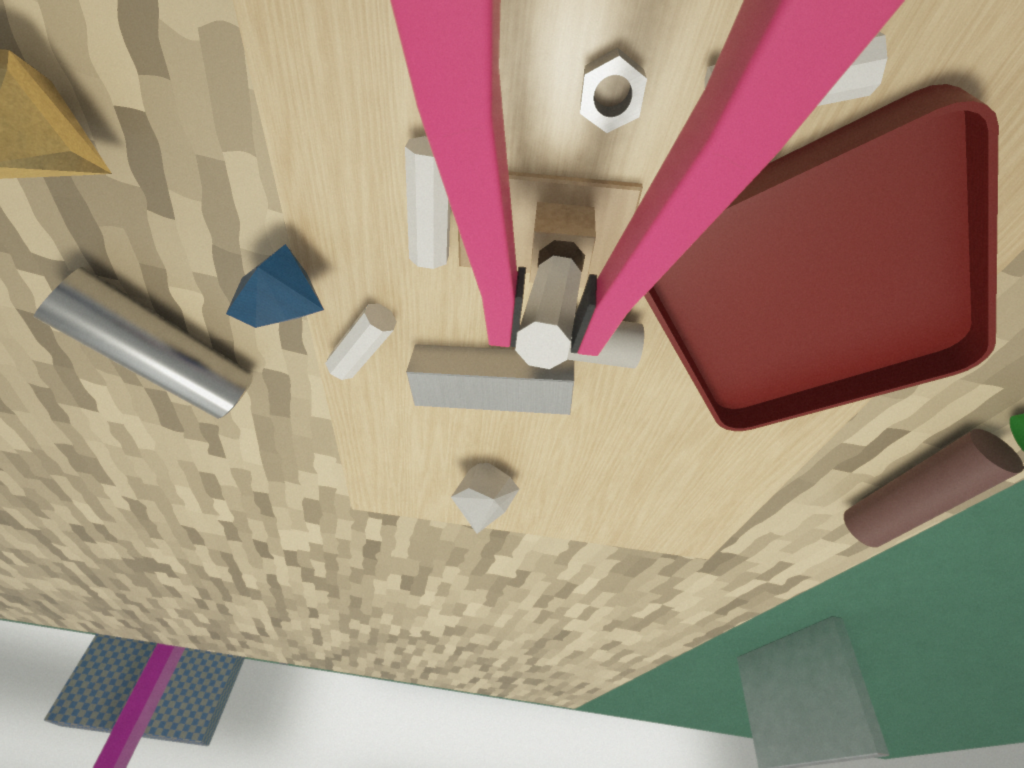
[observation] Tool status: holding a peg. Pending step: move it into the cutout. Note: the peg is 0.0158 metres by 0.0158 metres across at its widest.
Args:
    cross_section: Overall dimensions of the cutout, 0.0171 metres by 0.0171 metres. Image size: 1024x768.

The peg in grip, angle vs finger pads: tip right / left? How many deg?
right, 7.0°
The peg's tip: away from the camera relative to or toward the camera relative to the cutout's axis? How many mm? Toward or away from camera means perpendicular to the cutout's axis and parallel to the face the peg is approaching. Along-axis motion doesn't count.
away, 3.1 mm
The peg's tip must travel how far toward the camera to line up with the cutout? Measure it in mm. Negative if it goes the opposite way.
3.1
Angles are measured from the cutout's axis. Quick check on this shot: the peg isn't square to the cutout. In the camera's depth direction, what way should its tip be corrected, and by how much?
Toward the camera, 8.8°
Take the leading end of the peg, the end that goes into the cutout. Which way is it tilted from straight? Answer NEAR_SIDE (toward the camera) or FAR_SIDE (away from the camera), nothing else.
FAR_SIDE
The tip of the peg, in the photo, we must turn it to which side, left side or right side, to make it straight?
left
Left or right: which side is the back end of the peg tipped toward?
Left
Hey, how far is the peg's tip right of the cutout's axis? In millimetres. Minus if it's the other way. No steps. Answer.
-0.5
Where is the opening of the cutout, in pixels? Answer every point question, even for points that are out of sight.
(560, 261)
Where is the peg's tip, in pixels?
(558, 277)
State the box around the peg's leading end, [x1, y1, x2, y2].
[537, 256, 581, 296]
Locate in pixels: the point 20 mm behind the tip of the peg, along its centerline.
(552, 303)
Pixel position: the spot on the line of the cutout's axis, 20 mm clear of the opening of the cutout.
(559, 293)
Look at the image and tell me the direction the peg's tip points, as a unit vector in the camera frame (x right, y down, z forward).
[0.18, -0.61, 0.77]
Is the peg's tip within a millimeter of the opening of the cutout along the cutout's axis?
no
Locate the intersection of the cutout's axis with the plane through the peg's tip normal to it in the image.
(560, 269)
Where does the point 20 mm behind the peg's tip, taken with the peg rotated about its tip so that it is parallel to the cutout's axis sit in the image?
(557, 311)
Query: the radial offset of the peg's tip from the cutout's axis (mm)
3.2 mm
